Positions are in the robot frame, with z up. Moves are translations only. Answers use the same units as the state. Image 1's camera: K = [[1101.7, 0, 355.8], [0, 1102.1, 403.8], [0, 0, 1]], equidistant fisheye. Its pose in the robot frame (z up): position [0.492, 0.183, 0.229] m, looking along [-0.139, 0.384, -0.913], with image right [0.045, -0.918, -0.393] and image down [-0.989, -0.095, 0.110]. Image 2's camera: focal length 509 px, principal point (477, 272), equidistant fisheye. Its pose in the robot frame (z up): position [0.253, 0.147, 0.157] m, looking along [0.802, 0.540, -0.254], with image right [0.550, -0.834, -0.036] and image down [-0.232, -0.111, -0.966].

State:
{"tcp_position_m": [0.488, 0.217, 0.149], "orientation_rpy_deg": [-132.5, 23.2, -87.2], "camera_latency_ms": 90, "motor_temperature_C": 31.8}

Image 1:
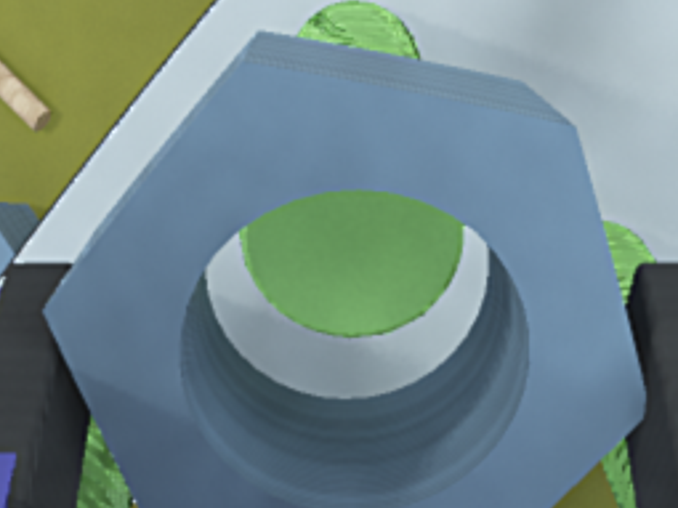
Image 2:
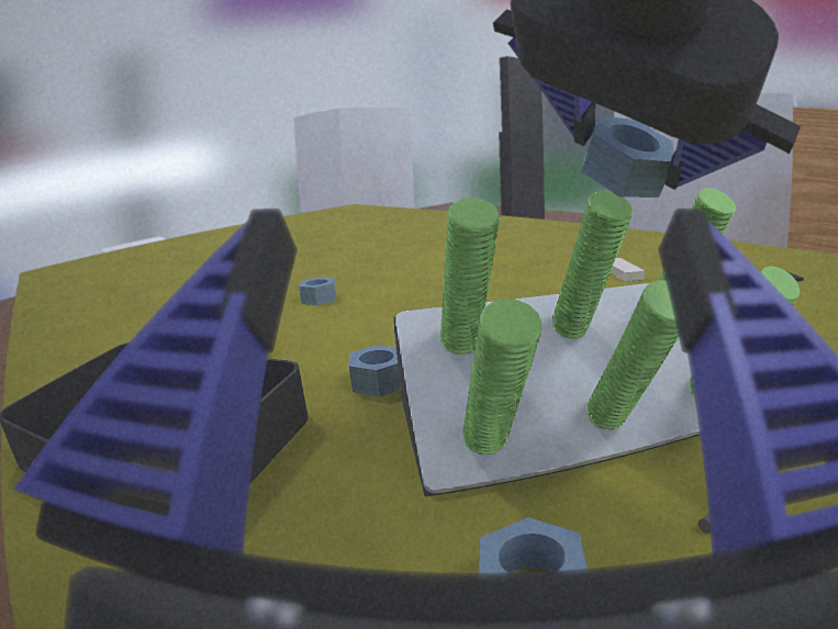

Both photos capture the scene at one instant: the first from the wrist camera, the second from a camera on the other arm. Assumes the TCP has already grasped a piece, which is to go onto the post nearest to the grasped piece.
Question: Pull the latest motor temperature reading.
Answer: 31.8 C
